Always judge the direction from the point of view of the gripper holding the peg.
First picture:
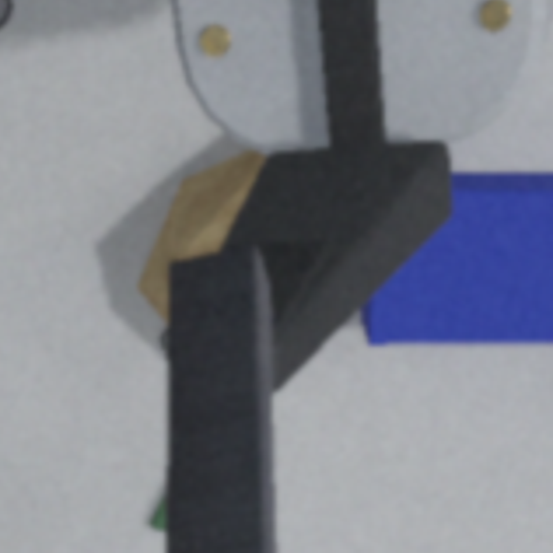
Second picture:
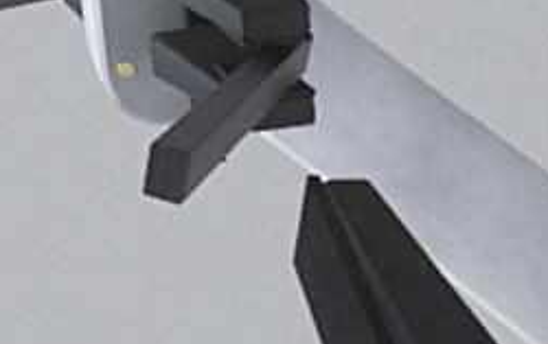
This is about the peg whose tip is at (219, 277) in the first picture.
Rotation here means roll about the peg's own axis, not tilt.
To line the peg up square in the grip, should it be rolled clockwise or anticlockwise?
Clockwise
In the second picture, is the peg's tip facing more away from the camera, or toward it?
Toward
